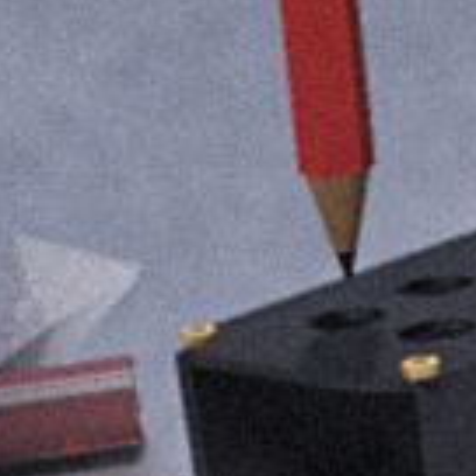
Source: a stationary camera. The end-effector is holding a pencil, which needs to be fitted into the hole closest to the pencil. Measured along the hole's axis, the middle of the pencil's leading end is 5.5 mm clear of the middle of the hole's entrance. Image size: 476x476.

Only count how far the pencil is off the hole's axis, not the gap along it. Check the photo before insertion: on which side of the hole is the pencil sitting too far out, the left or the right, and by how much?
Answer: The right, 1.1 mm
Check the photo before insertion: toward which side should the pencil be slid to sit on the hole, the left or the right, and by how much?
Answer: The left, 1.1 mm
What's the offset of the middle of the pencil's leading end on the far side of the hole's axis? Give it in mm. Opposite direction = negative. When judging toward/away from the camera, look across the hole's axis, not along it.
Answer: +1.3
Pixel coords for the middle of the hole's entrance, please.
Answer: (346, 318)
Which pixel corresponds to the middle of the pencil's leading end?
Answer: (348, 276)
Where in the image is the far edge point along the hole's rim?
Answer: (345, 308)
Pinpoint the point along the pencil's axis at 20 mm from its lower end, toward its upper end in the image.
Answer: (333, 131)
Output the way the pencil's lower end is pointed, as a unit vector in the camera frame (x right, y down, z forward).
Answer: [0.11, 0.95, 0.31]
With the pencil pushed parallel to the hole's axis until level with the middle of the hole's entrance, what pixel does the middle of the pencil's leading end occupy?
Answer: (354, 315)
